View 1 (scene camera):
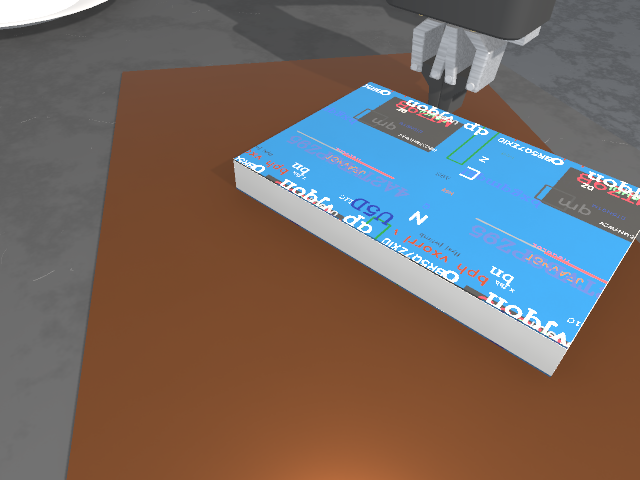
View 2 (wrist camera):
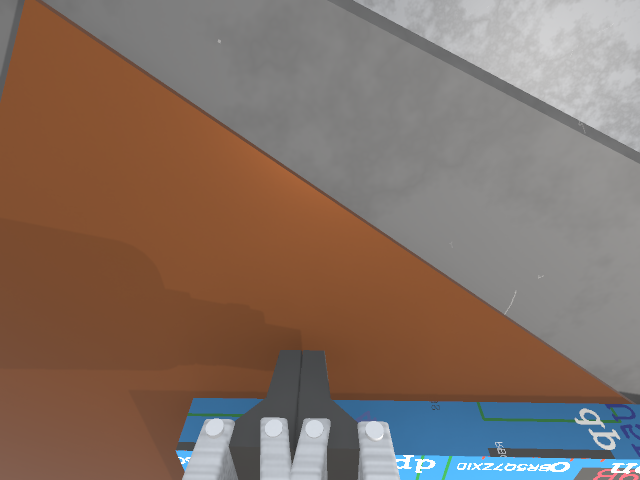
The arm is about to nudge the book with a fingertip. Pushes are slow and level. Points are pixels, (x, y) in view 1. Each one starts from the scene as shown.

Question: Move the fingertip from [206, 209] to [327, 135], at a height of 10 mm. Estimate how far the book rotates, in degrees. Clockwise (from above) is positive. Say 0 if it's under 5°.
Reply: 31

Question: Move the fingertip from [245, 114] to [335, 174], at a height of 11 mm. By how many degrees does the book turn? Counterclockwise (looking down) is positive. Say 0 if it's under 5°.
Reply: 7

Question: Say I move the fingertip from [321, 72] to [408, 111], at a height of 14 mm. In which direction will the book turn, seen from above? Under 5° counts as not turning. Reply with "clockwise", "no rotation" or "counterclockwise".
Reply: clockwise

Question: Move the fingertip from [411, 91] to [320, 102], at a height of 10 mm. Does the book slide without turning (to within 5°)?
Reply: No.

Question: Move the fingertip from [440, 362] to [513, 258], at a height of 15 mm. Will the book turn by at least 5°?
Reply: Yes.

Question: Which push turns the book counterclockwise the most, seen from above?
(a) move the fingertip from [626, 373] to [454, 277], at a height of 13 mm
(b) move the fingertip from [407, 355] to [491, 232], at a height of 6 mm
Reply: (b)

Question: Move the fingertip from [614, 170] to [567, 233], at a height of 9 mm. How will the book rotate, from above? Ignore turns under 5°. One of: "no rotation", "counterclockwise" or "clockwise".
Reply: clockwise

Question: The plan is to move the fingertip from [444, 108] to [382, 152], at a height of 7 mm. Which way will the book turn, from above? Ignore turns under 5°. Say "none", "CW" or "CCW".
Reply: CCW

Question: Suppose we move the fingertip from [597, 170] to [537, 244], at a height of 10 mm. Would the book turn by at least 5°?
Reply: Yes.
